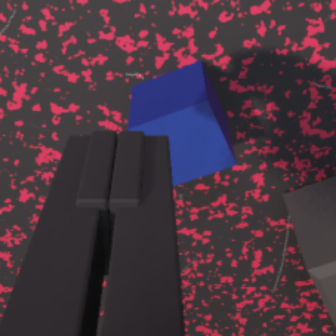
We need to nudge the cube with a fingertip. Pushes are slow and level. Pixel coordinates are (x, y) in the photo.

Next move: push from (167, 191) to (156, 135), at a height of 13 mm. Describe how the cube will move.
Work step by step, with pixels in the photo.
In the photo, it goes mostly up.
The center of mass is at (181, 123).
The push's line passes left of the center of mass.
Pushing up, left of the center of mass, turns it clockwise.
Answer: It slides, and turns clockwise by about 35° (seen from above).
